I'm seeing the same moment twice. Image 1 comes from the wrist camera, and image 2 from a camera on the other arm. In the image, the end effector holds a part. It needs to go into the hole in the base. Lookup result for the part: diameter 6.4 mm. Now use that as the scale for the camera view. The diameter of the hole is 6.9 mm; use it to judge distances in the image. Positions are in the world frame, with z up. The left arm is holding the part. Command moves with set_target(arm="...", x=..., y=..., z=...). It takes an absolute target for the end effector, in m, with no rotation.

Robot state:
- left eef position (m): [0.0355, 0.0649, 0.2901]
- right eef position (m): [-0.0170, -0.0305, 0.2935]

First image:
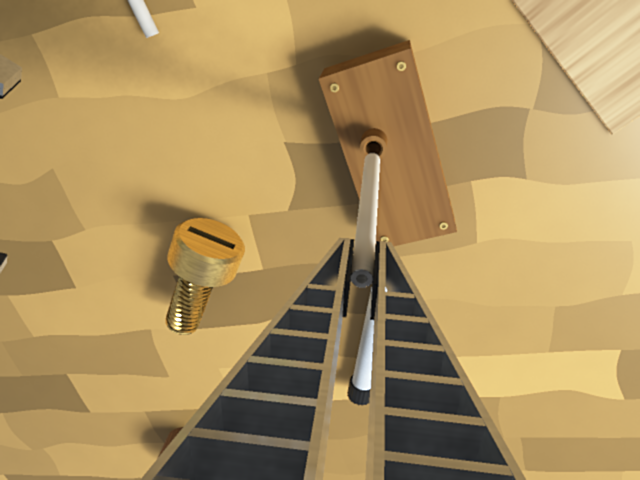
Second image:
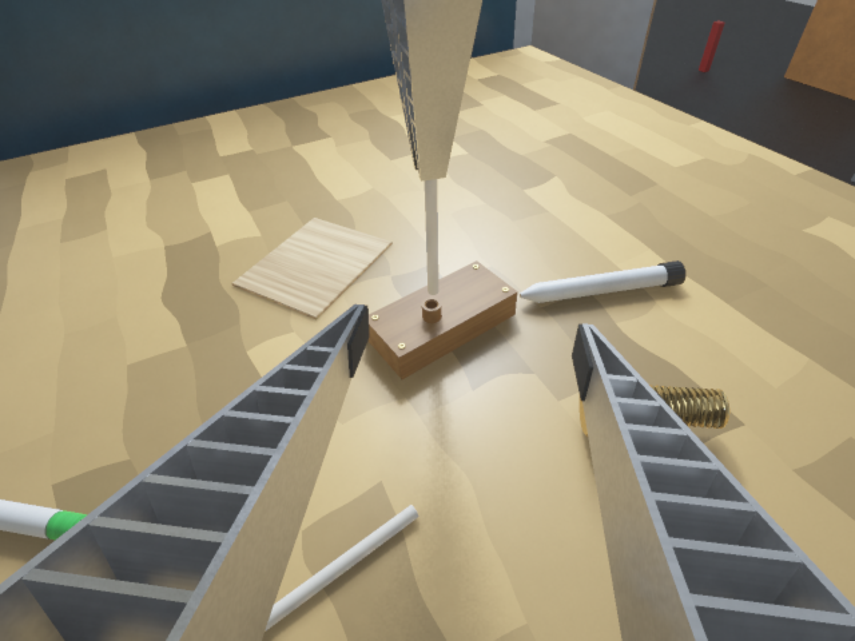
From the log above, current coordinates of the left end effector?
[0.0355, 0.0649, 0.2901]
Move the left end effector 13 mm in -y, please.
set_target(arm="left", x=0.0355, y=0.0519, z=0.2901)
